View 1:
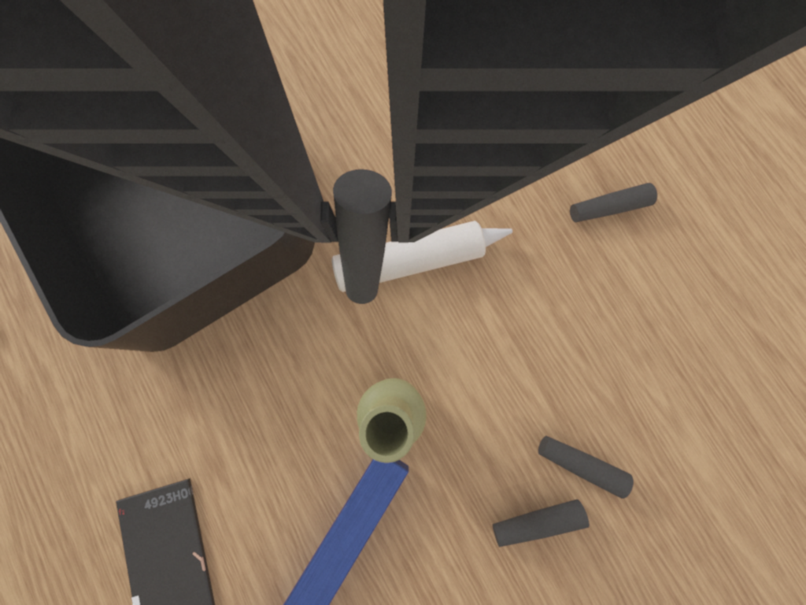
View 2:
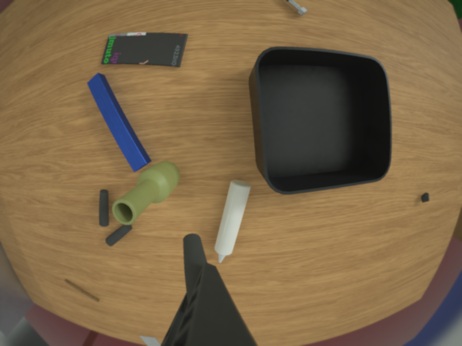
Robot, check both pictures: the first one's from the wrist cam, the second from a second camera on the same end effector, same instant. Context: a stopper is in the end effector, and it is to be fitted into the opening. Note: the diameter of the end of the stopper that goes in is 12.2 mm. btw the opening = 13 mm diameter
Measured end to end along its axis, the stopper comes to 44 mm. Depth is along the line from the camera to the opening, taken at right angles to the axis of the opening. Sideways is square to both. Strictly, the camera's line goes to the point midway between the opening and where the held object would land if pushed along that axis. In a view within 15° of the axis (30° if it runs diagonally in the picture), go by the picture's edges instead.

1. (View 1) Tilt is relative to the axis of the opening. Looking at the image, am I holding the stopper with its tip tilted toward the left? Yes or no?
Yes

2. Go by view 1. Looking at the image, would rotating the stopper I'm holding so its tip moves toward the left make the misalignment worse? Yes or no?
Yes

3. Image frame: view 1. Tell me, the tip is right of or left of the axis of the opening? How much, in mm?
7.9 mm left

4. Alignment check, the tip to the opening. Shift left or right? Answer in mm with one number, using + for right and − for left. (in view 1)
+7.9

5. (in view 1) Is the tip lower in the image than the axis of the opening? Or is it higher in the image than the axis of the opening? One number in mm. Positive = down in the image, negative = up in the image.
-43.8

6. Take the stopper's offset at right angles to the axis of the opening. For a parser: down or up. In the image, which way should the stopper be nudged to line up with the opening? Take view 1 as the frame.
down

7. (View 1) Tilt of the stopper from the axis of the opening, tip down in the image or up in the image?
Down

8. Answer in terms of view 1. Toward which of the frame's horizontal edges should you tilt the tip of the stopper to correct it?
Toward the top edge
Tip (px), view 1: [361, 289]
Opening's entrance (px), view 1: [386, 433]
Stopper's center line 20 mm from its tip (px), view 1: [362, 253]
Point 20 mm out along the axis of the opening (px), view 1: [383, 445]
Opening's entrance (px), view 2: [123, 212]
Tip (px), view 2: [191, 239]
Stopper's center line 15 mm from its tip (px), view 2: [195, 260]
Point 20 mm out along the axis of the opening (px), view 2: [106, 228]
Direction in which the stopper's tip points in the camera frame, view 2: [-0.24, -0.44, 0.87]
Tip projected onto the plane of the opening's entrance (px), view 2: [192, 236]
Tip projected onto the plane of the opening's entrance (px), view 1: [362, 292]
